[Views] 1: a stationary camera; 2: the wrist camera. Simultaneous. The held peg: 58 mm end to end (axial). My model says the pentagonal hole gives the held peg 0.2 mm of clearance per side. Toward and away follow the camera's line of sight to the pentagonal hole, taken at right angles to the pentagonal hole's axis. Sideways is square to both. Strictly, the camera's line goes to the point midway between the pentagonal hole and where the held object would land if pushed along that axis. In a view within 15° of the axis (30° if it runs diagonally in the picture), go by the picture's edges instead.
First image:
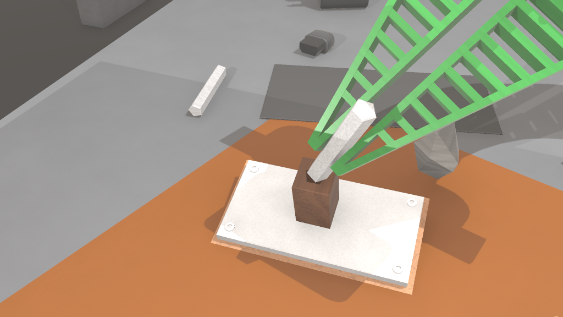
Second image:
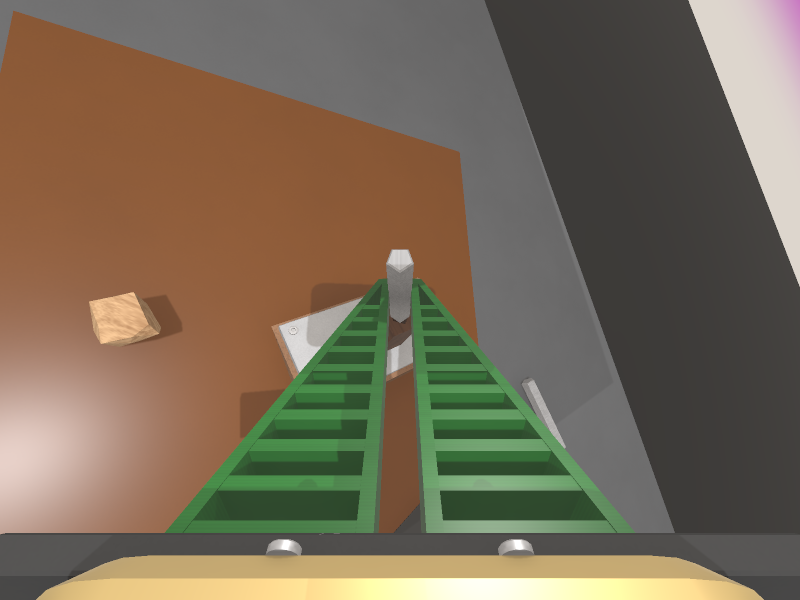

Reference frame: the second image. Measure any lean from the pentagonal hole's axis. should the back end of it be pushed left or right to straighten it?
right
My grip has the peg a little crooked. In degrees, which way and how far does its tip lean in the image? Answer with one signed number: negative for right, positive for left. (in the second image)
-12.2°
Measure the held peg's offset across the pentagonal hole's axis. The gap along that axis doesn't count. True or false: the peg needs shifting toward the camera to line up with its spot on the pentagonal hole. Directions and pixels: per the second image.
False
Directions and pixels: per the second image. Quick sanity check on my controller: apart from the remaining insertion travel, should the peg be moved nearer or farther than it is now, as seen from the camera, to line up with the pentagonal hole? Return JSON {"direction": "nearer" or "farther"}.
{"direction": "farther"}
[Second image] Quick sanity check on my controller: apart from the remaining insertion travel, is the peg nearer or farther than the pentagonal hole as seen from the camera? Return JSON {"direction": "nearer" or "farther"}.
{"direction": "nearer"}
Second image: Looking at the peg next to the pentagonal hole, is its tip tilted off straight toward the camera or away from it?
Its tip is tilted off away from the camera.
